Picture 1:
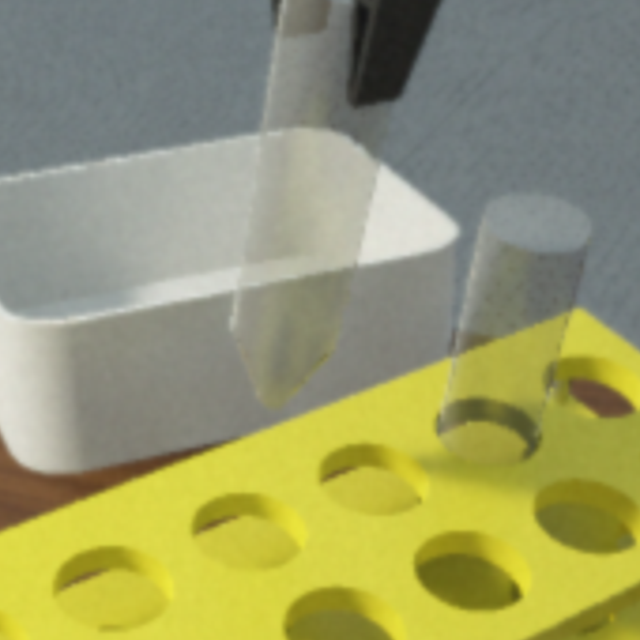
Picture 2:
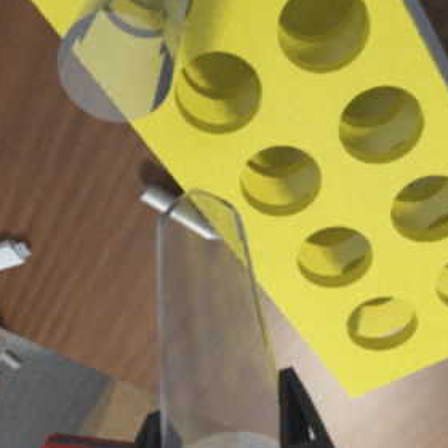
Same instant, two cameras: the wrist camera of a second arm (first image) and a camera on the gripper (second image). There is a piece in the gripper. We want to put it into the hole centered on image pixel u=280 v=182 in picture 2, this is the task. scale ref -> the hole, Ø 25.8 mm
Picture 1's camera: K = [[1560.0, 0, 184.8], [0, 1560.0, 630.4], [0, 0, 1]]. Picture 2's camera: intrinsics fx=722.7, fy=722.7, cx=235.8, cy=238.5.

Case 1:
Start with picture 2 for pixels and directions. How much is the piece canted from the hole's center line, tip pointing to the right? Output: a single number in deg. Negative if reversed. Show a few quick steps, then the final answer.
Tip at (195, 195)
50 mm back along its center line: (208, 296)
If it were straight, that would be at (185, 304)
The difference has a component of 23.3 px to the right
At about 4.27 px/mm, that's 23.3 / 4.27 = 5.5 mm
Its back end leans asin(5.5 / 50) = 6° that way, so its tip points to the left
=> -6
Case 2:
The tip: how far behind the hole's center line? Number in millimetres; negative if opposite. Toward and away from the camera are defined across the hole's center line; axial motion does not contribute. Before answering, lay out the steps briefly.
Picture 2: tip at (195, 195), hole at (280, 182)
Picture 1: tip at (272, 399), hole at (248, 530)
Let g be the gap along the axis, d the offset away from picture 2's camera, and s the offset to the right in picture 2
s ≈ -25.8 mm
In picture 2 it looks 1.4 mm out along the axis: 0.5 g + 0.86 d + 0.1 s = 1.4
In picture 1 it looks 29.8 mm out along the axis: 0.74 g - 0.07 d - 0.67 s = 29.8
Solving: g = 16.4 mm, d = -4.9 mm
=> -4.9
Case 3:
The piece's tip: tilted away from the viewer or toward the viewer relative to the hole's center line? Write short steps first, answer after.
Tip at (195, 195)
50 mm back along its center line: (208, 296)
If it were straight, that would be at (185, 304)
The difference has a component of 7.4 px toward the viewer
At about 3.33 px/mm, that's 7.4 / 3.33 = 2.2 mm
Its back end leans asin(2.2 / 50) = 3° that way, so its tip points away from the viewer
=> Away
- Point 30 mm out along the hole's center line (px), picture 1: (259, 424)
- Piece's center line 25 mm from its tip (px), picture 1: (288, 315)
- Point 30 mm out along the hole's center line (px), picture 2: (286, 235)
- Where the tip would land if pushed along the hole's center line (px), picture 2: (198, 168)
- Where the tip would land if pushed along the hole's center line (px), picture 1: (265, 456)
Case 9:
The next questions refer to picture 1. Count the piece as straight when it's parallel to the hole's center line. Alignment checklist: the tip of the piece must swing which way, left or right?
right
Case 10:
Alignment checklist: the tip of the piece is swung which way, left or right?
left
